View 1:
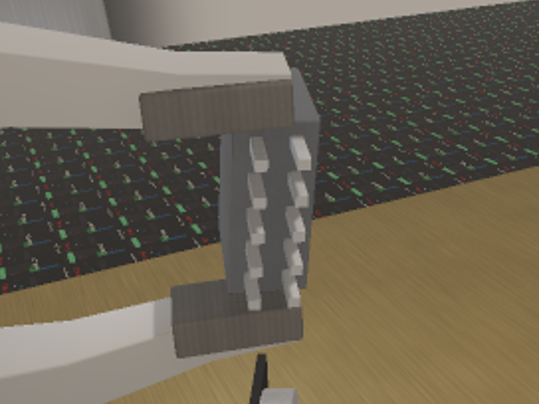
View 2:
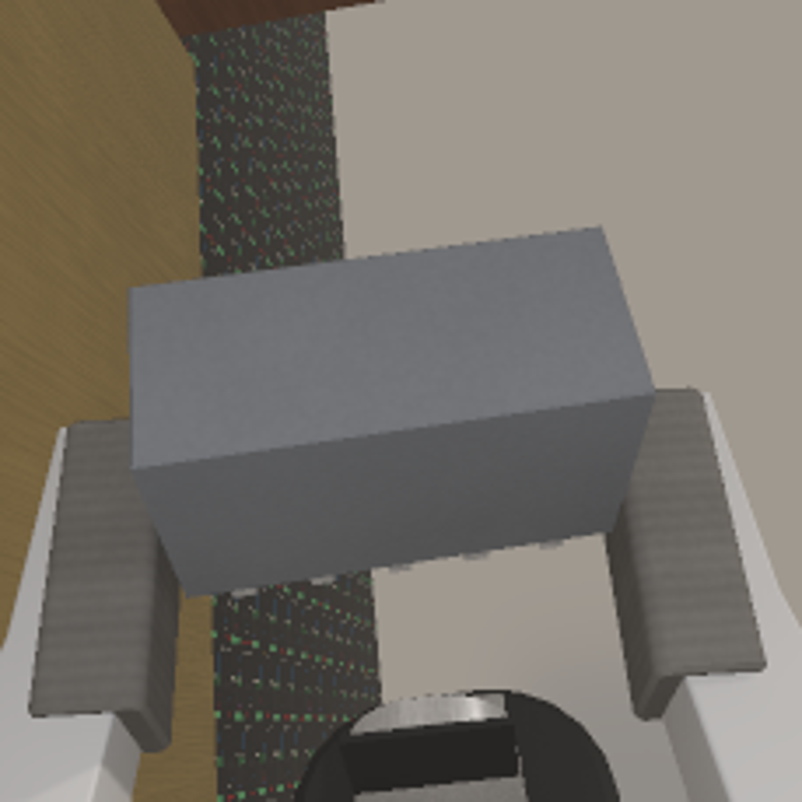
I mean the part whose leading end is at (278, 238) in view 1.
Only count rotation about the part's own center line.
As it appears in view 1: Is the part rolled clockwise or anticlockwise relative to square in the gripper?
Clockwise
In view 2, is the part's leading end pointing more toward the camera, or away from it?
Away
